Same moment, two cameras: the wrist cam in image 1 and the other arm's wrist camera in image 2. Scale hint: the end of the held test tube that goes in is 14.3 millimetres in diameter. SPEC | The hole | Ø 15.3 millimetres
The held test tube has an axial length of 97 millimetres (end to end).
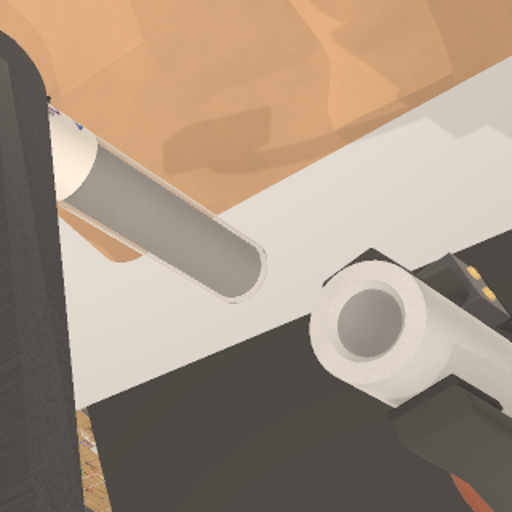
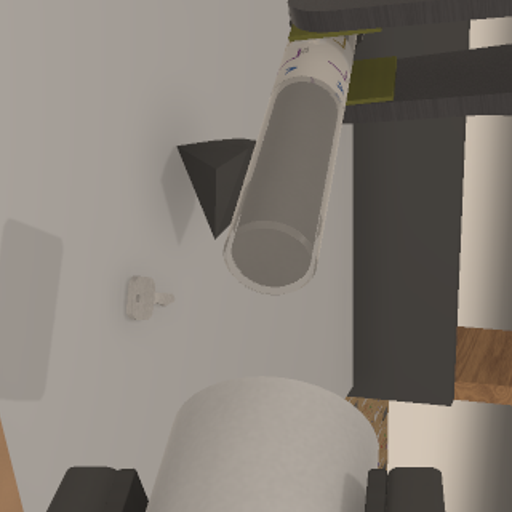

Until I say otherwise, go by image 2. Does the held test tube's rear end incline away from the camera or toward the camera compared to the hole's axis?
Away
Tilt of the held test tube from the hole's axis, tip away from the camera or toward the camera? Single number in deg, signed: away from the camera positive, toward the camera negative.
-2
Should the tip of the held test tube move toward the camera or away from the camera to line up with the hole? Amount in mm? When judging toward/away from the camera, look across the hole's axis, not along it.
Away, 6.2 mm
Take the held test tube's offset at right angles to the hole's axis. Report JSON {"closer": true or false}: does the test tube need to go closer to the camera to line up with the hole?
{"closer": false}
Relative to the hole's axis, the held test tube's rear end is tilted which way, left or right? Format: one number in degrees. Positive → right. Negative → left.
0
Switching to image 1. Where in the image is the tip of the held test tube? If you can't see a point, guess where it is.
x=242, y=273
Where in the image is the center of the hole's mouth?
x=364, y=319
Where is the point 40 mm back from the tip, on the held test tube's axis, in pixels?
x=102, y=185
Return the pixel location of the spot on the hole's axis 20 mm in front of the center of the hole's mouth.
x=306, y=285
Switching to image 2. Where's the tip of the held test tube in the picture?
x=269, y=262
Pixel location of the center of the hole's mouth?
x=276, y=446
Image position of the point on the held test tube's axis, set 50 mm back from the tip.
x=307, y=105
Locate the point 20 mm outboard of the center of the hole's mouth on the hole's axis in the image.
x=296, y=341
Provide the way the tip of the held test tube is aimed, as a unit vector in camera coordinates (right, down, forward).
[0.02, 0.66, -0.75]
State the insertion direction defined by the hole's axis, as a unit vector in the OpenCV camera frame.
[0.01, 0.68, -0.73]
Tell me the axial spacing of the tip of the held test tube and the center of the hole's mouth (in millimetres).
29.4 mm
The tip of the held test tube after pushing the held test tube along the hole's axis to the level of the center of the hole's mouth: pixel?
x=233, y=408
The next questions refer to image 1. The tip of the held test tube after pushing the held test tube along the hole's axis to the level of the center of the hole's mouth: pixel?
x=328, y=323
